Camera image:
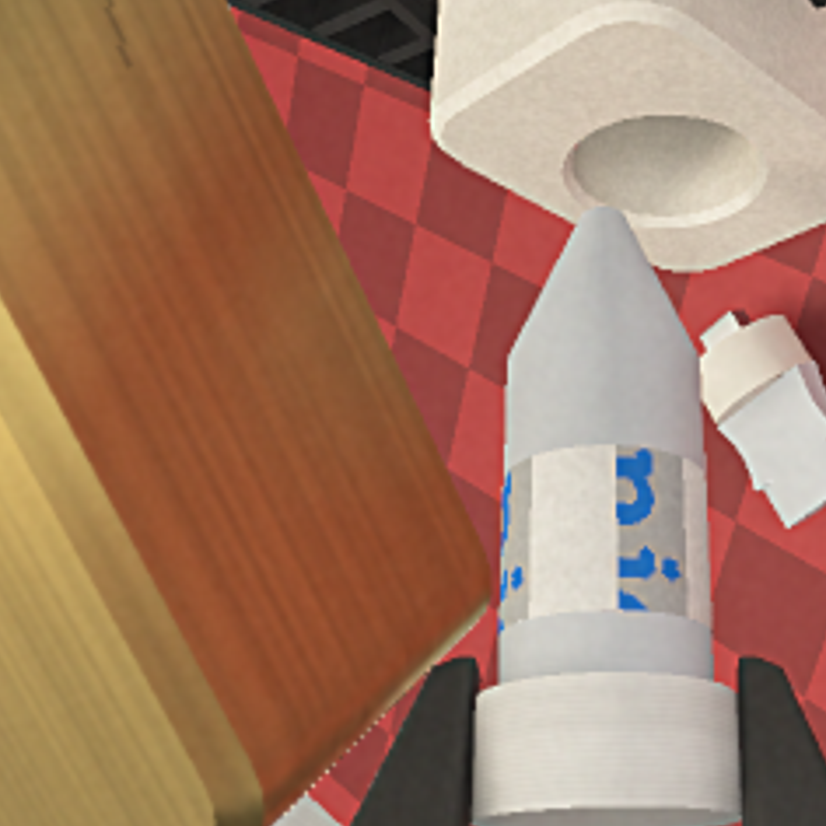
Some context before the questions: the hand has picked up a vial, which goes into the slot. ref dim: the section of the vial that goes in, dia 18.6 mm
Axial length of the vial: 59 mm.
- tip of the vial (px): (603,219)
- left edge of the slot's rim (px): (571,175)
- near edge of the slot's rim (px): (667,120)
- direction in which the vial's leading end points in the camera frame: [-0.02, -0.91, 0.42]
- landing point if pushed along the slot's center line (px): (604,161)
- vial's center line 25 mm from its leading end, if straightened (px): (598,448)
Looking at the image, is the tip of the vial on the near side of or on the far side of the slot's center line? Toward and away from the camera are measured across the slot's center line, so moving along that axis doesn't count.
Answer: near side
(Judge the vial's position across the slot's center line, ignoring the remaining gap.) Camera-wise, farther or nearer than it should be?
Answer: Nearer
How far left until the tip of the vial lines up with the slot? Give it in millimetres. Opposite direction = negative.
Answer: -6.4
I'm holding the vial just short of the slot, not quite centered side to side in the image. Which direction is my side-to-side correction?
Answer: Rightward.
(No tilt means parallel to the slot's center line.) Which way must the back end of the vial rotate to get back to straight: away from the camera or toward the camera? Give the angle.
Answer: Away from the camera, 2°
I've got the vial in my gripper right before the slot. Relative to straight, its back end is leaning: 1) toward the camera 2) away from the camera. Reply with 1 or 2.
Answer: 1
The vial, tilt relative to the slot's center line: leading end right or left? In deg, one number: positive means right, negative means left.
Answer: -1
